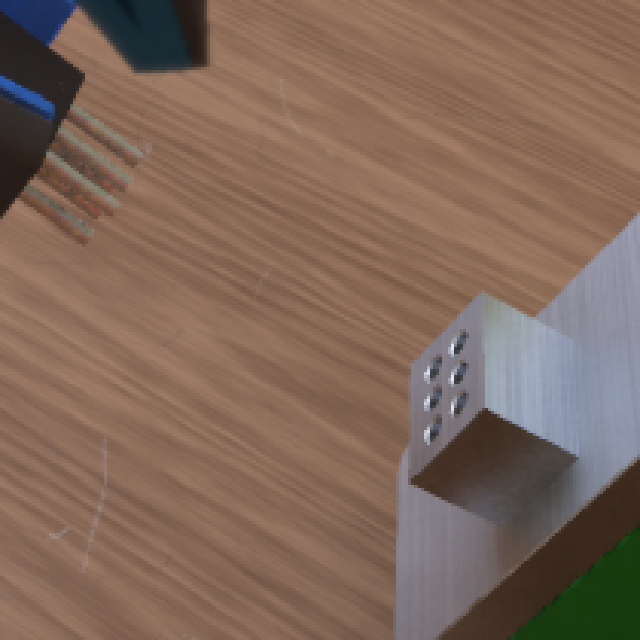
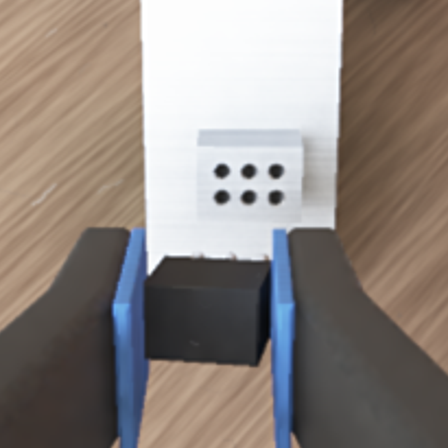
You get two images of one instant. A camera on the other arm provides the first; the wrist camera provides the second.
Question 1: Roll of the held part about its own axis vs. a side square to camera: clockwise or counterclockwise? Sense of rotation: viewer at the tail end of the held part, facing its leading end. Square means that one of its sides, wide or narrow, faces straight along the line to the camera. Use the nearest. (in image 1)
Clockwise
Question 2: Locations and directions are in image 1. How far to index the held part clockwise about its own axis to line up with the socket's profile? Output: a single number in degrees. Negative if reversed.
0
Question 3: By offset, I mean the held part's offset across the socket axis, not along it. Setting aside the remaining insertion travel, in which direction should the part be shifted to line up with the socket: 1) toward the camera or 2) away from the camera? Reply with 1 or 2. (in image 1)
1
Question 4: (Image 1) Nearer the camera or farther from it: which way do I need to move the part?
Nearer the camera.
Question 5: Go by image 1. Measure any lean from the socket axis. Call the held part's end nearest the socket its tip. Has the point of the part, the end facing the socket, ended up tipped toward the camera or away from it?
Toward the camera
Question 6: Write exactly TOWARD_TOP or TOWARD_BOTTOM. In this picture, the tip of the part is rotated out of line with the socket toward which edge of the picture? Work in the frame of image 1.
TOWARD_BOTTOM
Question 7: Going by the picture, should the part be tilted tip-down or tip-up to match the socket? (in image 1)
tip-up
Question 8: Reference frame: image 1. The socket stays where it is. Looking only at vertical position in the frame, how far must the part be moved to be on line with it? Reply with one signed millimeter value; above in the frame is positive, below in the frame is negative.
-1.2 mm
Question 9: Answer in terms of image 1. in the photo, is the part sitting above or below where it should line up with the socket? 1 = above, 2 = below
1
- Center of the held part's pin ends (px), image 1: [113, 199]
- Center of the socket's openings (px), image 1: [446, 385]
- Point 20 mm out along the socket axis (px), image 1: [302, 310]
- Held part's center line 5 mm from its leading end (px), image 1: [76, 172]
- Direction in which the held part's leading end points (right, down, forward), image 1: [0.77, 0.58, 0.28]
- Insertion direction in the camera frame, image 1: [0.81, 0.44, 0.38]
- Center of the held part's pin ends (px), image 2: [230, 273]
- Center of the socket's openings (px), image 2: [249, 185]
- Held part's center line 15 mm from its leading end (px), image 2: [212, 304]
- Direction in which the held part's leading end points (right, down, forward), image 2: [0.17, -0.28, 0.95]
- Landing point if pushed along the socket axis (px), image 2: [232, 189]
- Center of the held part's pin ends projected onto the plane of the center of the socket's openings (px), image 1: [442, 371]
